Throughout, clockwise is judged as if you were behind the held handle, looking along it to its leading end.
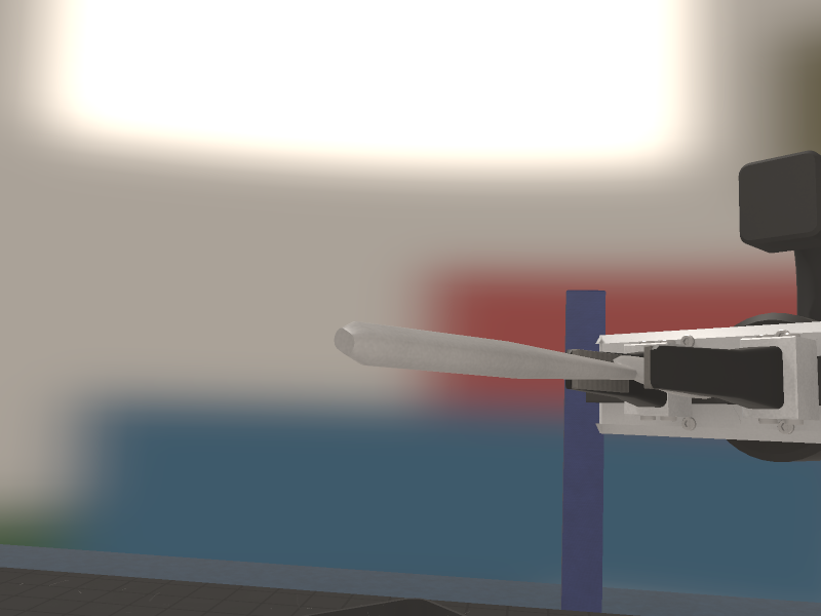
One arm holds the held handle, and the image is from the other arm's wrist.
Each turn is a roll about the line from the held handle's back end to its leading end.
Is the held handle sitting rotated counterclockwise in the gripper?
Yes
